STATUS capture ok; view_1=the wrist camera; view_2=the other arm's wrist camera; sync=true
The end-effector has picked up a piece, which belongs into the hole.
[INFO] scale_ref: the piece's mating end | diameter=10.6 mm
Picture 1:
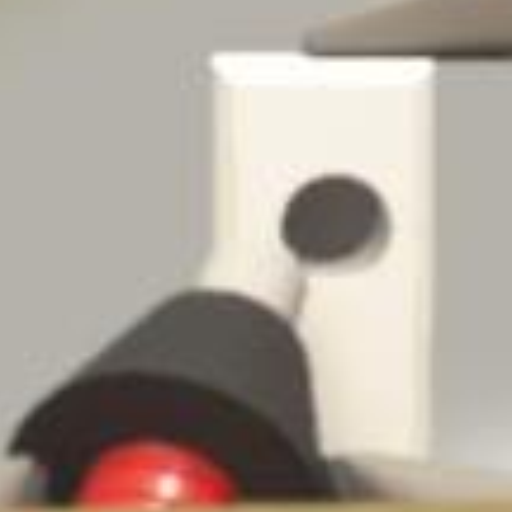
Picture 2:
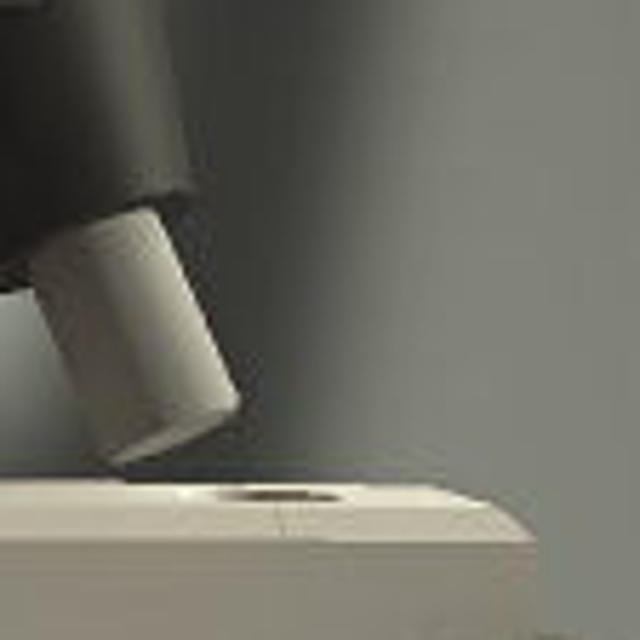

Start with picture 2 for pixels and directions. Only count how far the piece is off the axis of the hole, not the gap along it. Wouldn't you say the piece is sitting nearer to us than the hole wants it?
No
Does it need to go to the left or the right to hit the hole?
right
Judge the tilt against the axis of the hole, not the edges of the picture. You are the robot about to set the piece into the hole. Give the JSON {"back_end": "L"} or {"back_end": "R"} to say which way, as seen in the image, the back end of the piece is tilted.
{"back_end": "L"}
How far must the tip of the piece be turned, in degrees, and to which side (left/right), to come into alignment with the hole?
24 degrees, left
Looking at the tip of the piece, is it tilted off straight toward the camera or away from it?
Toward
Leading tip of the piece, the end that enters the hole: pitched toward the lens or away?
Toward the lens
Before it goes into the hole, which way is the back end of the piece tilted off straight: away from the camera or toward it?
The back end is tilted 10° away from the camera.
